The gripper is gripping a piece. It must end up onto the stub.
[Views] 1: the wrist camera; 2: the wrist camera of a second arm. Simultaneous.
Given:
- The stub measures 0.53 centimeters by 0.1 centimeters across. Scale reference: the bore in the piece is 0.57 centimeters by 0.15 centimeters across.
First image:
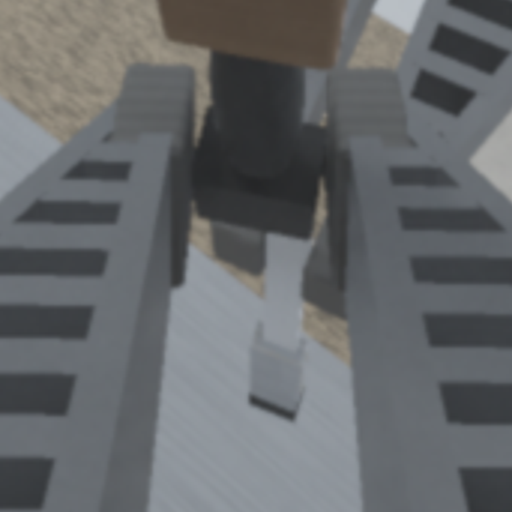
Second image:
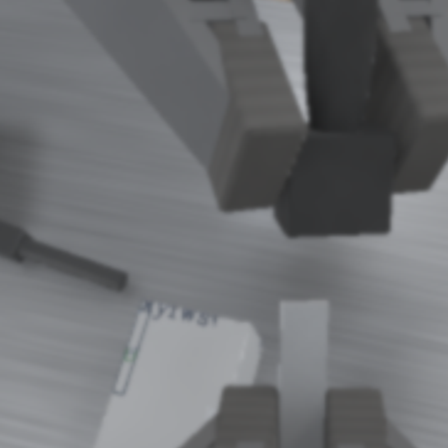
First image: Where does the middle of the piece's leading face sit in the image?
[260, 192]
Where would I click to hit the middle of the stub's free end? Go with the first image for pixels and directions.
[292, 208]
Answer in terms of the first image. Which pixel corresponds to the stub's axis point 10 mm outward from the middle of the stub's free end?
[294, 176]
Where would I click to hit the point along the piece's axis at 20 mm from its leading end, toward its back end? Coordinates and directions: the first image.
[258, 118]
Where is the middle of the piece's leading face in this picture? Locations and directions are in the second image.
[330, 226]
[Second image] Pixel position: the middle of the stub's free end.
[304, 302]
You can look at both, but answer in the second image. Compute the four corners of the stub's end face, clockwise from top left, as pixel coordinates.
[281, 301], [327, 300], [328, 304], [281, 304]
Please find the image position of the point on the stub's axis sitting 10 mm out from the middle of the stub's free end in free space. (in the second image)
[307, 218]
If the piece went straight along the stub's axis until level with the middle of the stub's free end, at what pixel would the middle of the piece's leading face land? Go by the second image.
[328, 294]
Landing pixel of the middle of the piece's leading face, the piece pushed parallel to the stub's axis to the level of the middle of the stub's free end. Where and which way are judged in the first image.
[260, 218]
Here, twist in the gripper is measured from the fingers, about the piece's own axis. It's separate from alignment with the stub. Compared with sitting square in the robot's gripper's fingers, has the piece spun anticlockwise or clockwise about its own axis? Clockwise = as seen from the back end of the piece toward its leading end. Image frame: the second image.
clockwise
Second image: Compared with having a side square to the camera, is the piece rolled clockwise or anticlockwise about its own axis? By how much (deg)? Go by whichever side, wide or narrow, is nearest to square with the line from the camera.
15 deg anticlockwise
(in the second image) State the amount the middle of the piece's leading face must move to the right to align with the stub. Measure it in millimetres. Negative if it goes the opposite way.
-2.7
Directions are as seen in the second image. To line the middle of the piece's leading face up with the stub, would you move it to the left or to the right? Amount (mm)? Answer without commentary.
2.7 mm left
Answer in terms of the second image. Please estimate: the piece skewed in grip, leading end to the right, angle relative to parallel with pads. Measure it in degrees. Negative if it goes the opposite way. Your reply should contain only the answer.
-1
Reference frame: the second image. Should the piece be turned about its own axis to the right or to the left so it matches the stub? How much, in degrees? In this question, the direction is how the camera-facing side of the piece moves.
8 deg left
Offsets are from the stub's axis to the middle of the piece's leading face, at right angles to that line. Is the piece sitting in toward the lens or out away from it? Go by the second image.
out
